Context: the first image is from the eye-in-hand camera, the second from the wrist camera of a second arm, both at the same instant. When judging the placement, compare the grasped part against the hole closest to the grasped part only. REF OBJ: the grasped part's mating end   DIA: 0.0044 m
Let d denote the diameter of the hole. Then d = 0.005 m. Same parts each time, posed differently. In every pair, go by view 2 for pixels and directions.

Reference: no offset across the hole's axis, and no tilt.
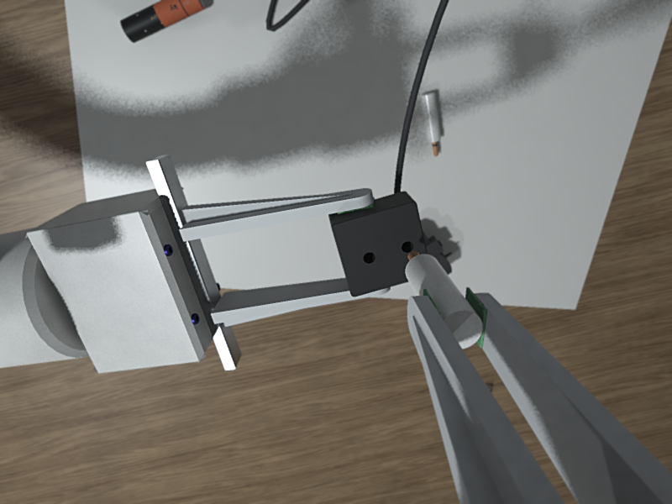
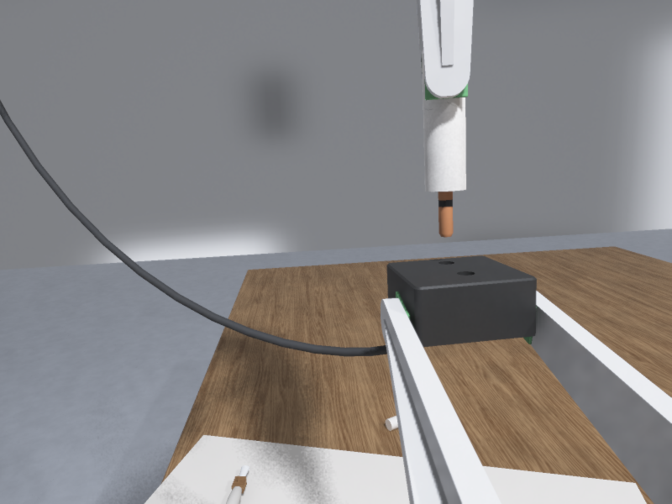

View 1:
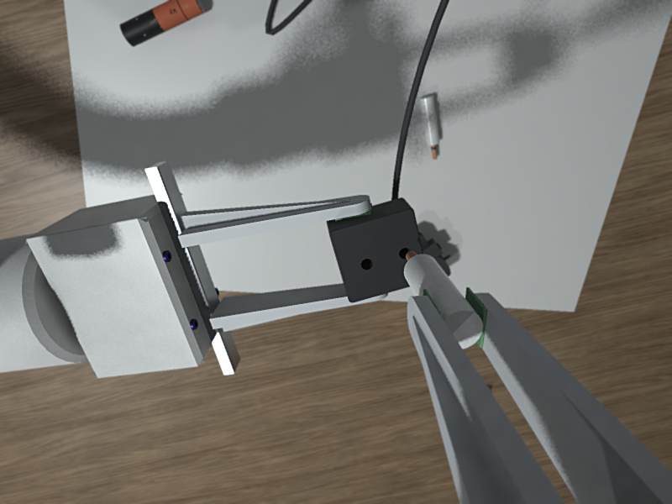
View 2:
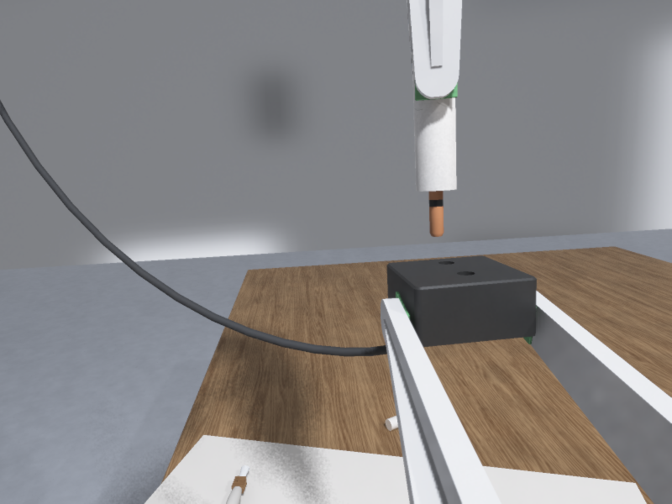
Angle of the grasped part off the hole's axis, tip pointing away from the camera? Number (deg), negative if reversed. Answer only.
-1.0
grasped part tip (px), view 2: (436, 236)
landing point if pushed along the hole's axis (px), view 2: (437, 262)
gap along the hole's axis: 9 mm
